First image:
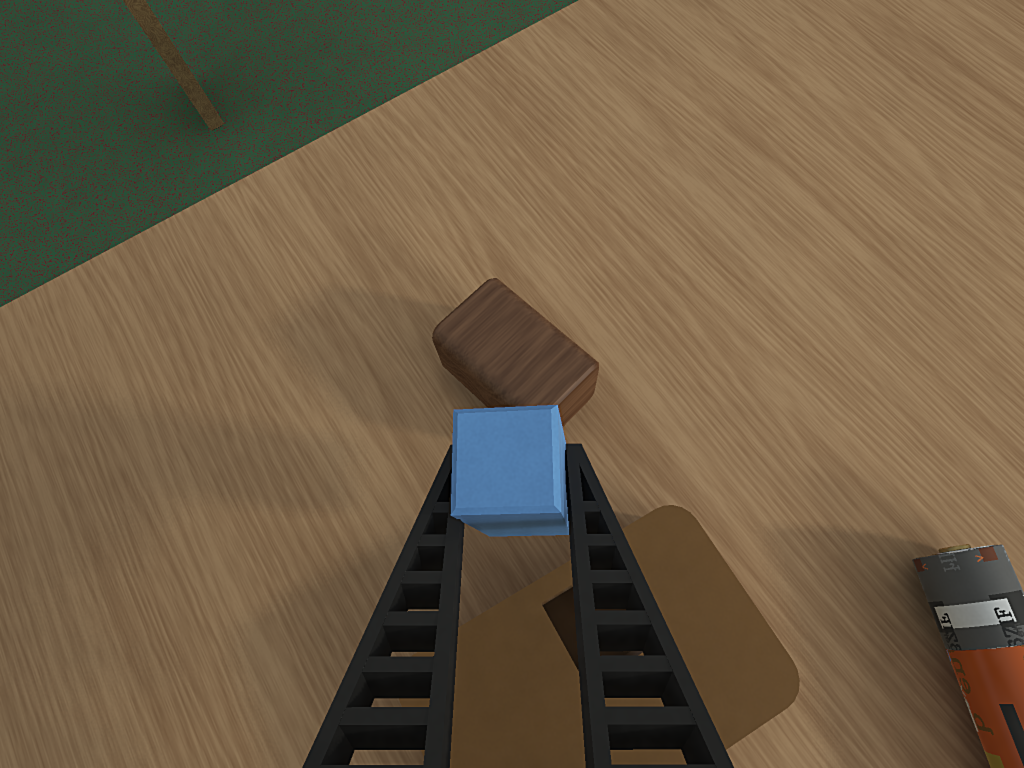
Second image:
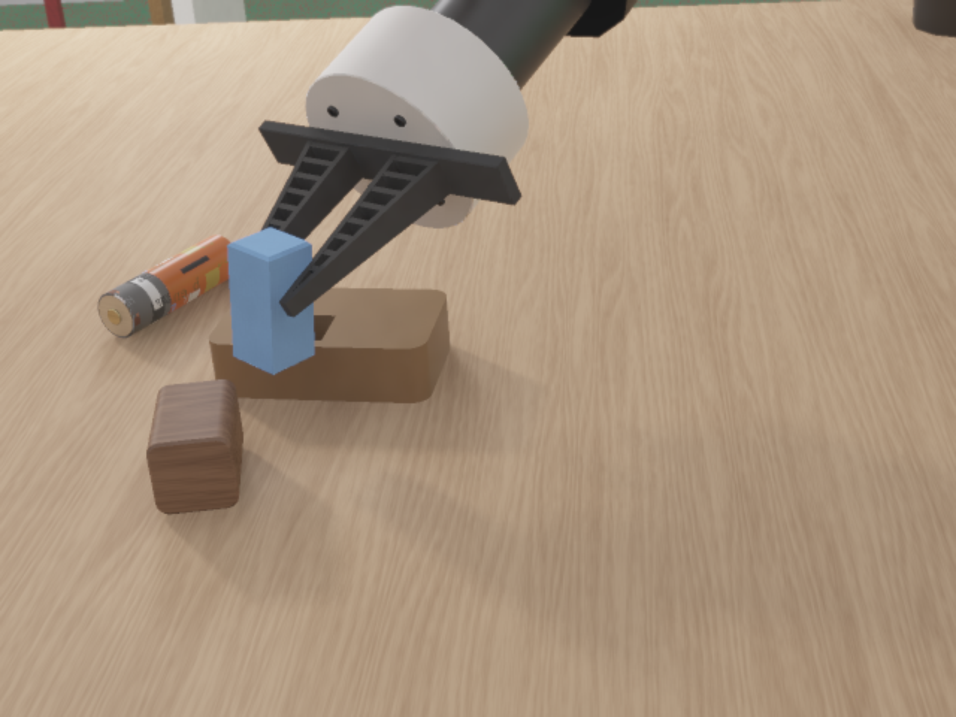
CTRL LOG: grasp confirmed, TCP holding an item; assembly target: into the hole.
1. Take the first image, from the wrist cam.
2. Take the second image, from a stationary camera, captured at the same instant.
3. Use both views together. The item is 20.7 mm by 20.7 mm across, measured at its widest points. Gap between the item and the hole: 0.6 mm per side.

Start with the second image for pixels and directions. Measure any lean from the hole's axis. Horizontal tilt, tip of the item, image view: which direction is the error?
Left

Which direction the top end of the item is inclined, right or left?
It is inclined to the right.

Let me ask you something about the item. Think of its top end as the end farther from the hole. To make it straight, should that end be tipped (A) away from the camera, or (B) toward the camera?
A

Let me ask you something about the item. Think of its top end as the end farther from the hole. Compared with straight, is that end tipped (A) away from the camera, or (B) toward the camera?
B

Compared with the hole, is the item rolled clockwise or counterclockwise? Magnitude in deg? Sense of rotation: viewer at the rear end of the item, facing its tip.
29° clockwise

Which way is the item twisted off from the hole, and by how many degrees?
Clockwise, 29°

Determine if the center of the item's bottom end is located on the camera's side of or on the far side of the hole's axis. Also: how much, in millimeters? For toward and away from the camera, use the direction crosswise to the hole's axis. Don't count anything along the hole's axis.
32.9 mm to the camera's side

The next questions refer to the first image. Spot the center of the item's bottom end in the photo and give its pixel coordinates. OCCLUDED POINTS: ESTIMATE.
(530, 495)

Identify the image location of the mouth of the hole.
(601, 620)

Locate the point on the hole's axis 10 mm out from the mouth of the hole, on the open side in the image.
(605, 620)

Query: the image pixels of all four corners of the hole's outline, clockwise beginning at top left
(541, 603), (614, 558), (664, 638), (587, 687)

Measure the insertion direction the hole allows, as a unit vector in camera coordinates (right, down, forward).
[0.05, 0.37, 0.93]

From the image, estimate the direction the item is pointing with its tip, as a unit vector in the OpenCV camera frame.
[0.13, 0.32, 0.94]

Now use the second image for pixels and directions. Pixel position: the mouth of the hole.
(301, 327)

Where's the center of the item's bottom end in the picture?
(274, 358)

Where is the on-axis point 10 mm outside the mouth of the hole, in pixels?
(298, 303)

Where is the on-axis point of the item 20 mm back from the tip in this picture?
(272, 308)

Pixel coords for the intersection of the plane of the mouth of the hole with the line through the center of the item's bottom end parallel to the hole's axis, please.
(275, 369)

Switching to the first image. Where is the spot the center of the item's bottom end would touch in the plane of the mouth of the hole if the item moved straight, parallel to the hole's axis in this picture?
(530, 498)
